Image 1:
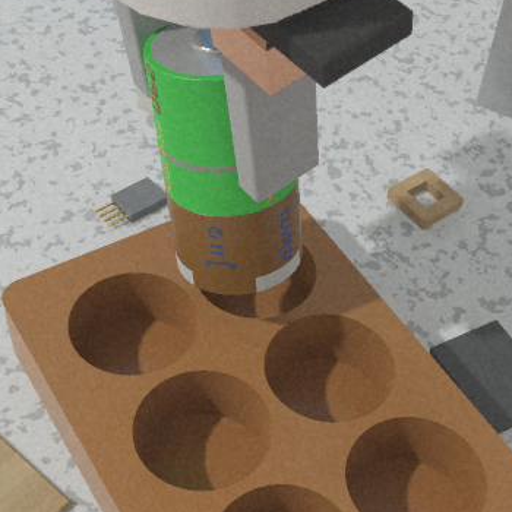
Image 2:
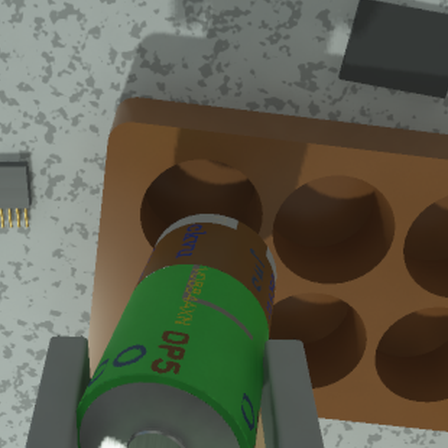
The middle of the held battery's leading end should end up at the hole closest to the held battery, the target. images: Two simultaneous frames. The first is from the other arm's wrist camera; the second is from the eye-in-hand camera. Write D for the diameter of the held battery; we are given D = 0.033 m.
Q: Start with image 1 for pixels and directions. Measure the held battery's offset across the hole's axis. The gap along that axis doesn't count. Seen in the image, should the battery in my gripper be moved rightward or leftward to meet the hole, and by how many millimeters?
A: Rightward, 4.4 mm
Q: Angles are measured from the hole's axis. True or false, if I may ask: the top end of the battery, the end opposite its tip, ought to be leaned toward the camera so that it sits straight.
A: True
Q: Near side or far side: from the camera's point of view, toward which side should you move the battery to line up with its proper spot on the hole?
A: Far side
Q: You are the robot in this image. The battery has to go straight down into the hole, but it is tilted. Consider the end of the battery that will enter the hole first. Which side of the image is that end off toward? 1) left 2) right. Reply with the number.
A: 2
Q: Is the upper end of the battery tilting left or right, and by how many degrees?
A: Left, 7.0 degrees
